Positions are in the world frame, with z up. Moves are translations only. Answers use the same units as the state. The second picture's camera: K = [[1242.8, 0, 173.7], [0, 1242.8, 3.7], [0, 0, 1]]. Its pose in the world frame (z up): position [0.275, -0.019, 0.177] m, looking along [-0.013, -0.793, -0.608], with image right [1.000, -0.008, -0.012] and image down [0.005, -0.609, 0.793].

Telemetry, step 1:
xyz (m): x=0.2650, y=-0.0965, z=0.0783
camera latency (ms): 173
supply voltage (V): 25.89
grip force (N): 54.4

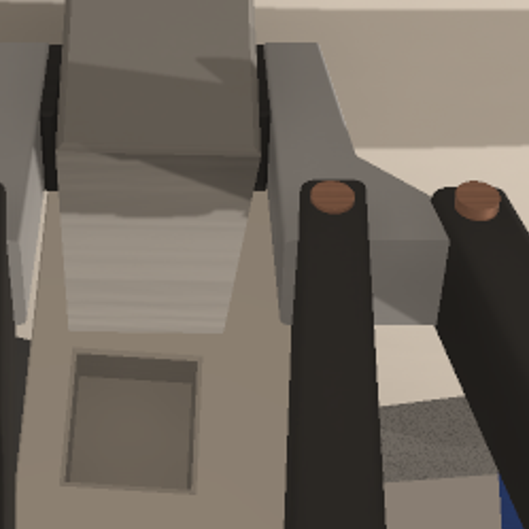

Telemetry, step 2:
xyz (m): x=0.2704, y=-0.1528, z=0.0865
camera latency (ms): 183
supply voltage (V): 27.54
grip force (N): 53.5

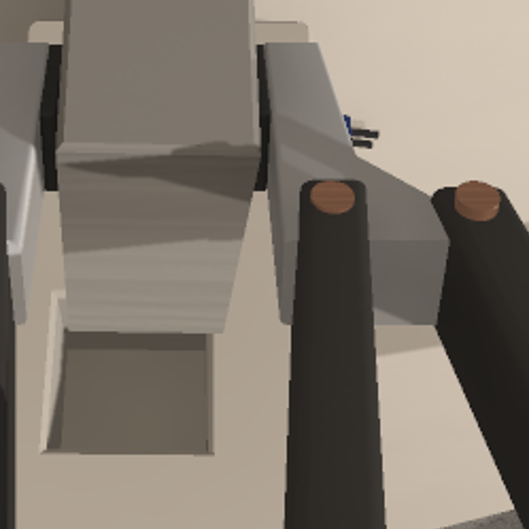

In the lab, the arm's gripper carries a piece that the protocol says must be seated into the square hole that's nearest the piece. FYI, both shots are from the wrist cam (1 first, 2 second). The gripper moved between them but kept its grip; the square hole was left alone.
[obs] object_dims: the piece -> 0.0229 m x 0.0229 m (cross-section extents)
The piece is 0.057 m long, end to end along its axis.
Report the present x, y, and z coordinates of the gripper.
x=0.2704, y=-0.1528, z=0.0865
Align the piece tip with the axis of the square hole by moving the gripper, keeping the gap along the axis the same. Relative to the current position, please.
x=-0.0034, y=0.0000, z=0.0069
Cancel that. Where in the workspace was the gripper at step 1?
x=0.2650, y=-0.0965, z=0.0783
